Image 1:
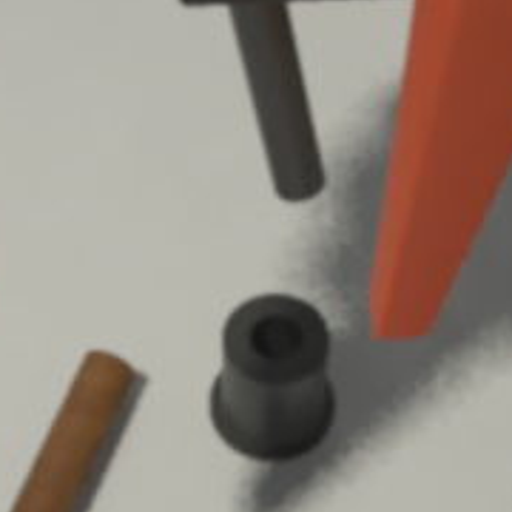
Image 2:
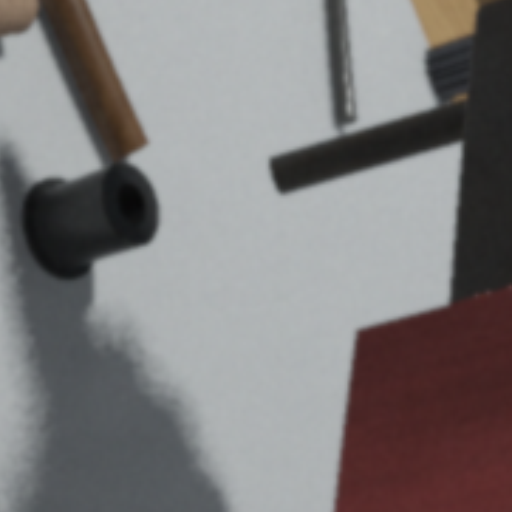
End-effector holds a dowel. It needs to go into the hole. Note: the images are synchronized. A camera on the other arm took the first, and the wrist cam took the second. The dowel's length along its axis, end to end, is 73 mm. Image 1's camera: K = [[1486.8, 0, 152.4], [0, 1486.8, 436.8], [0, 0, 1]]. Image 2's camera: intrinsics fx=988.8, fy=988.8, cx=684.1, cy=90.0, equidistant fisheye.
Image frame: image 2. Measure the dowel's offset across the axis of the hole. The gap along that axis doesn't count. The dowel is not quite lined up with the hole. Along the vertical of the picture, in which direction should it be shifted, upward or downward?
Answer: Upward

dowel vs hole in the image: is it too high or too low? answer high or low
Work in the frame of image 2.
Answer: low

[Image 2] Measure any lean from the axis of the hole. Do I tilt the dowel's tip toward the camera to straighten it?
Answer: No.

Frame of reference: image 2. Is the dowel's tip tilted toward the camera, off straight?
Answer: Yes.
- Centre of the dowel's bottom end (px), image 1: (299, 184)
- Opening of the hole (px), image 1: (276, 336)
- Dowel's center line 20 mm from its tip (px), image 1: (269, 55)
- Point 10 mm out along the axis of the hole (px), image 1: (278, 297)
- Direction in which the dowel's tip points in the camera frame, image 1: [0.25, 0.61, 0.75]
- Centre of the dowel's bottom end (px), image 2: (276, 176)
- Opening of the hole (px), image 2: (133, 203)
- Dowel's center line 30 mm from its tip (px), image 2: (450, 123)
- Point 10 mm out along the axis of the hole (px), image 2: (173, 189)
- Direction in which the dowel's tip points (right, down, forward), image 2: [-0.95, 0.28, -0.14]
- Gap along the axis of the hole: 31 mm
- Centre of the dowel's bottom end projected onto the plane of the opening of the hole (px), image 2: (138, 221)
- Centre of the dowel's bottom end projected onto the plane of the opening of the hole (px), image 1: (289, 320)
